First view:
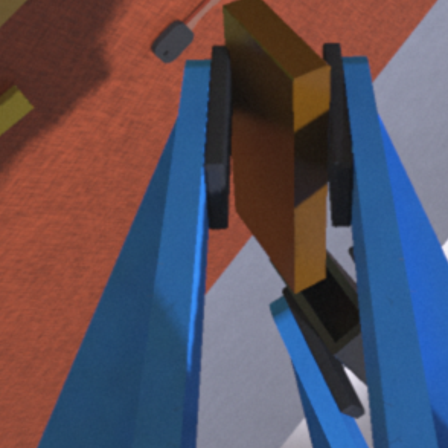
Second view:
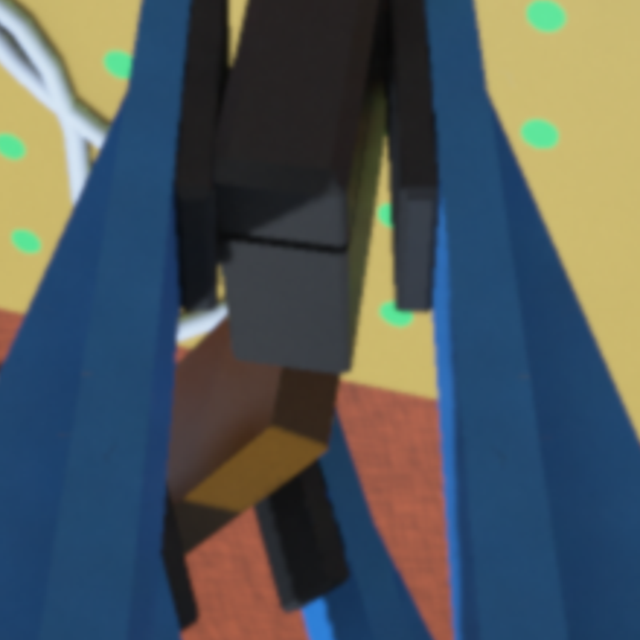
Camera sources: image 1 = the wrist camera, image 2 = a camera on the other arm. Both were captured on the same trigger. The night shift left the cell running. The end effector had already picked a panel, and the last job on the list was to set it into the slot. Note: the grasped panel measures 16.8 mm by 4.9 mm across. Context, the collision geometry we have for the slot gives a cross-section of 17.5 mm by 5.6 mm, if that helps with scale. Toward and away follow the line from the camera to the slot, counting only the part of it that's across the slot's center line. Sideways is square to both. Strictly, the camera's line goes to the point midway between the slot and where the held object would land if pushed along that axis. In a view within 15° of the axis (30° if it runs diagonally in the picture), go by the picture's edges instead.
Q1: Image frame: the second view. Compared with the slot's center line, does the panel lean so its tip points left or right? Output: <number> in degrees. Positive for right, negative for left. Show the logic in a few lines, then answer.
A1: Tip at (319, 334)
30 mm back along its center line: (185, 452)
If it were straight, that would be at (328, 485)
The difference has a component of 140.3 px left
At about 10.98 px/mm, that's 140.3 / 10.98 = 12.8 mm
Its tail end leans asin(12.8 / 30) = 25° that way, so its tip points right
So: 25
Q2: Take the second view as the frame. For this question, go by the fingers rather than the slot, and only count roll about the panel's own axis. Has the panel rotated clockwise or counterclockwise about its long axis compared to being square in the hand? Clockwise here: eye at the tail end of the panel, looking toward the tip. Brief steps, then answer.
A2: Across its tip, its midline runs from (291, 324) to (347, 345)
Square in the fingers, that would run from (292, 339) to (346, 329)
So it's rolled about 30° counterclockwise
So: counterclockwise
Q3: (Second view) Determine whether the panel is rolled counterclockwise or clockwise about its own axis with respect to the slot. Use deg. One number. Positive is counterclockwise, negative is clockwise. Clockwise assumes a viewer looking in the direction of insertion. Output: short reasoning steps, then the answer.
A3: Across its tip, its midline runs from (291, 324) to (347, 345)
Matched to the slot, that would run from (291, 324) to (347, 344)
So it's rolled about 2° counterclockwise
So: 2
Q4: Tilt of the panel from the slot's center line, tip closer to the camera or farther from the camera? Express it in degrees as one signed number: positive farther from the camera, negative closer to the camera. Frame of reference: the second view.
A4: -6
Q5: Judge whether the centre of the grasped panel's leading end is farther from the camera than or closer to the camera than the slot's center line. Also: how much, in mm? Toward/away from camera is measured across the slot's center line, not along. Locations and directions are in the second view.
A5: 0.2 mm farther
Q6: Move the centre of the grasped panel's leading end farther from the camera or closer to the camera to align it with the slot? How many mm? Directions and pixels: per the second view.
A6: 0.2 mm closer
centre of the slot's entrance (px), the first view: (319, 287)
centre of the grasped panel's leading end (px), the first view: (278, 244)
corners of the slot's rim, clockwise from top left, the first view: (277, 258), (304, 236), (364, 318), (335, 343)
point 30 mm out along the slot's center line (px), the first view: (237, 200)
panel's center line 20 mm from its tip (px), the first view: (276, 143)
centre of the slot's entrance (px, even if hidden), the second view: (313, 234)
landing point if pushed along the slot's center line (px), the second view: (313, 232)
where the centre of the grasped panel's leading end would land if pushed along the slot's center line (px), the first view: (318, 286)
